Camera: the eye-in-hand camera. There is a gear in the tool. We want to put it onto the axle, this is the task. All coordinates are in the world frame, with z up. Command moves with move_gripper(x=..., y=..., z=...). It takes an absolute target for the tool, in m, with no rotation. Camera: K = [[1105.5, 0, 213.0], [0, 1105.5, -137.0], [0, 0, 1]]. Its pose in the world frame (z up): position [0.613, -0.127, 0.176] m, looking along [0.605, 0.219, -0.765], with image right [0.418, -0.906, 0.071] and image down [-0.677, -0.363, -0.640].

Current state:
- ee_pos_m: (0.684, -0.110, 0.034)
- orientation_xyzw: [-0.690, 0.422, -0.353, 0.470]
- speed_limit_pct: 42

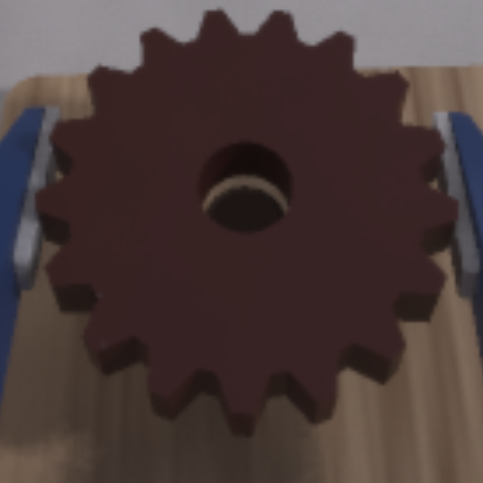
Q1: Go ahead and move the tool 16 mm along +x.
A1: move_gripper(x=0.700, y=-0.110, z=0.034)
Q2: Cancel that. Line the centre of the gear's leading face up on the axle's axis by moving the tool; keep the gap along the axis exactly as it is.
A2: move_gripper(x=0.684, y=-0.110, z=0.034)
